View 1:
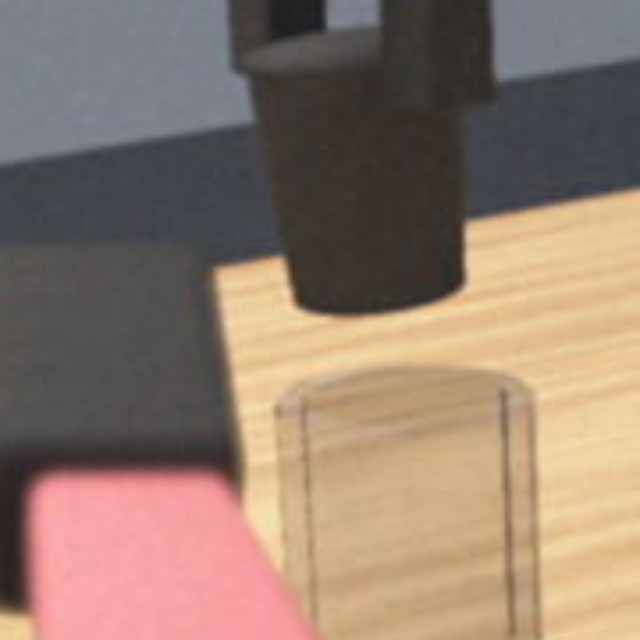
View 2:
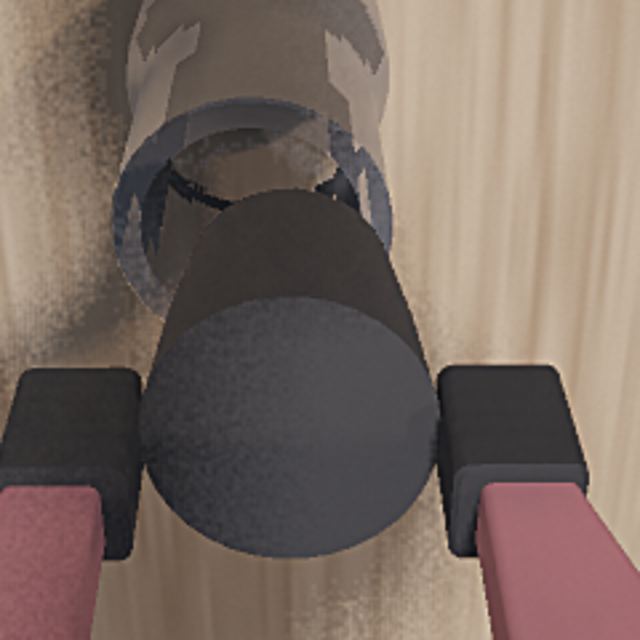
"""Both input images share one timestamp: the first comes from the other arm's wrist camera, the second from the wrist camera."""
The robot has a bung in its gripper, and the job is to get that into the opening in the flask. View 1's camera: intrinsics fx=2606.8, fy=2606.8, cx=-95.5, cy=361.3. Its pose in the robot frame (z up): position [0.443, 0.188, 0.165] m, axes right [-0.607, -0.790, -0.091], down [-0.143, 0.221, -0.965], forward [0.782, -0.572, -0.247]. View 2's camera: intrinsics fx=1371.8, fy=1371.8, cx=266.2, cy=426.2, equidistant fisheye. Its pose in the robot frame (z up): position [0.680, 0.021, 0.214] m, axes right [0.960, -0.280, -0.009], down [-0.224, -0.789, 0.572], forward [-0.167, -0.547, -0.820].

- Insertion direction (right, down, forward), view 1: [0.09, 0.96, 0.25]
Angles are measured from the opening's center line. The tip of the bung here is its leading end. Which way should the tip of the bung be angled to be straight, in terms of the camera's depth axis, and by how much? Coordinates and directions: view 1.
Toward the camera, 3°
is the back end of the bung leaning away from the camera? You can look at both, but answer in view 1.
no
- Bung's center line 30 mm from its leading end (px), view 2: (289, 429)
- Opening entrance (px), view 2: (251, 230)
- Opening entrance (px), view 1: (403, 397)
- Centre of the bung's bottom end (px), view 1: (379, 290)
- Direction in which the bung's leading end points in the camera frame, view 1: [0.17, 0.94, 0.28]
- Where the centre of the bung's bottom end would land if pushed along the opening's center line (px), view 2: (288, 229)
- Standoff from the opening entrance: 12.9 mm
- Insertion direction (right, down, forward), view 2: [0.01, -0.57, 0.82]
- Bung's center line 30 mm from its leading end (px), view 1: (349, 55)
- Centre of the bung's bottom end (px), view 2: (289, 285)
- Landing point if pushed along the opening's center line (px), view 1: (383, 390)
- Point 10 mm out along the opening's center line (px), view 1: (399, 319)
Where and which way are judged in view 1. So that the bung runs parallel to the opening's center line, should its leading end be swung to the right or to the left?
Left
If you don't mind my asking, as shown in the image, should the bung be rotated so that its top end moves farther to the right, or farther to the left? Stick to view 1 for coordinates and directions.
Its top end should move 4° farther to the right.
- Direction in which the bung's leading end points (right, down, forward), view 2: [0.01, -0.50, 0.87]
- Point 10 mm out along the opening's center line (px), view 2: (249, 273)
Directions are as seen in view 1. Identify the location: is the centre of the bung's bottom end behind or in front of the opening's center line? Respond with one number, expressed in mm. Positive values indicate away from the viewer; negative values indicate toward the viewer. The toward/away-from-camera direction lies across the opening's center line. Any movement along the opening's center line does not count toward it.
+3.5
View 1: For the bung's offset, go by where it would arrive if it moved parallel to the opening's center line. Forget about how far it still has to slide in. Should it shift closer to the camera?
Yes
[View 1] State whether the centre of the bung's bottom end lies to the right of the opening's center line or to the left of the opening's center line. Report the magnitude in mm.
Left, 2.3 mm
